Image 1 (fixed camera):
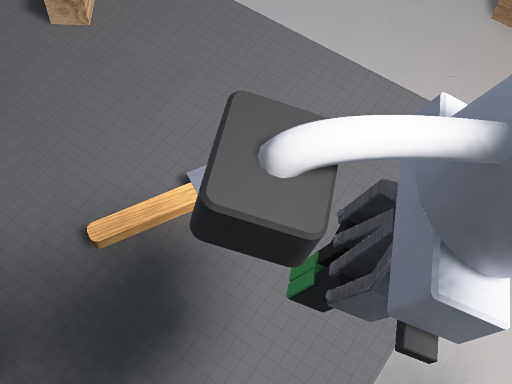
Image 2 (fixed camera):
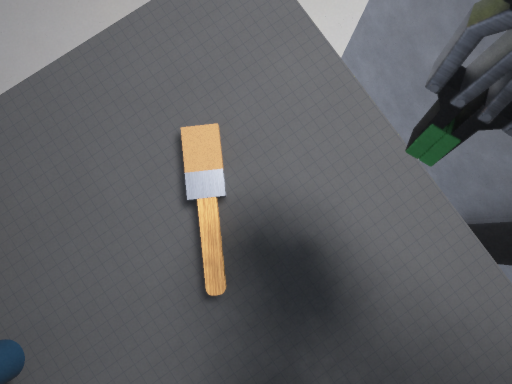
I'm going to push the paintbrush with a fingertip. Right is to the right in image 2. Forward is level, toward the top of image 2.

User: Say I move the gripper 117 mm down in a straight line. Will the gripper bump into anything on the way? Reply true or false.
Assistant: false
